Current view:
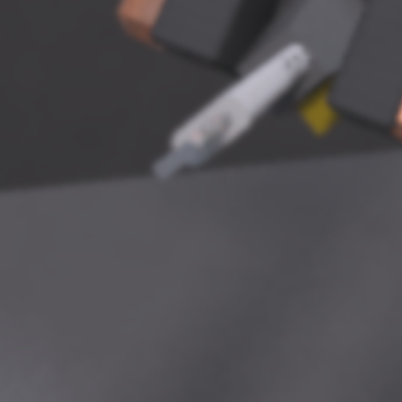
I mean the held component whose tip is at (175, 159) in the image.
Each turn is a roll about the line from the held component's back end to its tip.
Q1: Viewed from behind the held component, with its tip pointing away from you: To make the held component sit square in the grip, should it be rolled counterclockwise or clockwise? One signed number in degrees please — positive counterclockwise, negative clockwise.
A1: -31
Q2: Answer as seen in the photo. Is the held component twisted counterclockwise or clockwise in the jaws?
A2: Clockwise
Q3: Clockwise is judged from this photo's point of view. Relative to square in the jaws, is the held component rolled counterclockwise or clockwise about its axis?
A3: Clockwise
